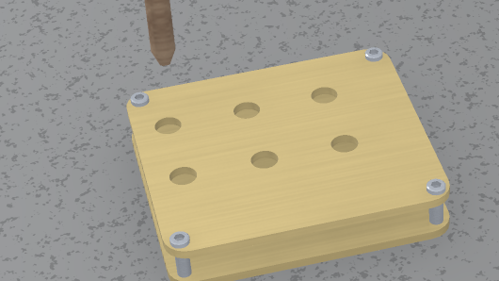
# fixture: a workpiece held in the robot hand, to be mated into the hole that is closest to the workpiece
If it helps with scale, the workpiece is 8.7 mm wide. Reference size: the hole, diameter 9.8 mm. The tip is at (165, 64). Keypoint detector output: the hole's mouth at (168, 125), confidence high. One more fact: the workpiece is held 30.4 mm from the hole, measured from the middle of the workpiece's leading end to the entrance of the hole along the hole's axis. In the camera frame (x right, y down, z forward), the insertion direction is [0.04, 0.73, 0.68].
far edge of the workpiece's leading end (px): (164, 63)
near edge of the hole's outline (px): (169, 133)
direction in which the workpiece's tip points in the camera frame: [0.08, 0.92, 0.37]
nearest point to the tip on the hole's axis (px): (158, 58)
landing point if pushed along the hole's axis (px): (174, 131)

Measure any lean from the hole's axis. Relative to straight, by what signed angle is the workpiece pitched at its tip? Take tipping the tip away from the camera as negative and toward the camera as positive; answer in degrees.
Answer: +21°

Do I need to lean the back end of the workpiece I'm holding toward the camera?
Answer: Yes.

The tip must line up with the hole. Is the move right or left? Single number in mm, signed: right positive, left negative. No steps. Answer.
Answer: -2.0

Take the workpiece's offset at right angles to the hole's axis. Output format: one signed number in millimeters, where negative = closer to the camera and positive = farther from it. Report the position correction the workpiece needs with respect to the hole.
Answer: 3.8

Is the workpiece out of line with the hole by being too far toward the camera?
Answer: Yes
